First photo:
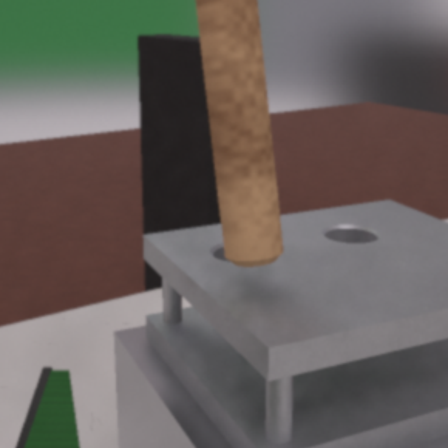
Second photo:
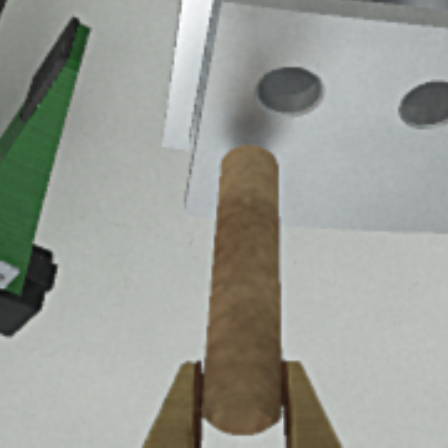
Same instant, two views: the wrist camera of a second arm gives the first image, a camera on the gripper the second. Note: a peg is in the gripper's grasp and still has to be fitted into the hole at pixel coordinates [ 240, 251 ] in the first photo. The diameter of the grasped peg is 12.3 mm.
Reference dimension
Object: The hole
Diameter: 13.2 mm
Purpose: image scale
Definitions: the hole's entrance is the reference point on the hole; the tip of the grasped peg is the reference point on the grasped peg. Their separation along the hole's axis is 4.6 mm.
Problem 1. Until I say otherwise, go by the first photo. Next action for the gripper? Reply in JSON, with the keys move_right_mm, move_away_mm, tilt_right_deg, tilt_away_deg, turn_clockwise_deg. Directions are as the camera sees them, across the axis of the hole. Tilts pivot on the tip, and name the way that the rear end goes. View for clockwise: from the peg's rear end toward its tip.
{"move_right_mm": -3.2, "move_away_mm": 18.1, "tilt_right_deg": 7, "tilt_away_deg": -7, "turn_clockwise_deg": 0}
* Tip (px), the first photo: (255, 261)
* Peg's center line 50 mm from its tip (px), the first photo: (228, 20)
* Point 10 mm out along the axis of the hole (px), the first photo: (241, 211)
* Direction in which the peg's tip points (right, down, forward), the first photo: [0.12, 0.98, 0.13]
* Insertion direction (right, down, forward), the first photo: [0.01, 0.97, 0.26]
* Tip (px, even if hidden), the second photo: (249, 162)
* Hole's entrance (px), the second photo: (289, 93)
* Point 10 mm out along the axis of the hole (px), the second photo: (291, 126)
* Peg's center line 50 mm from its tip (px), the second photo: (243, 342)
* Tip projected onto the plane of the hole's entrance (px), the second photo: (249, 147)
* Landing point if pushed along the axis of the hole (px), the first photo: (254, 281)
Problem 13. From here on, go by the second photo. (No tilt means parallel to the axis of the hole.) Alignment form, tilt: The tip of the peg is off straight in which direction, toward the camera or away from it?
The tip is off straight by 9° away from the camera.
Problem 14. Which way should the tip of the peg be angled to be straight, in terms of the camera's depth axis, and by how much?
Toward the camera, 9°
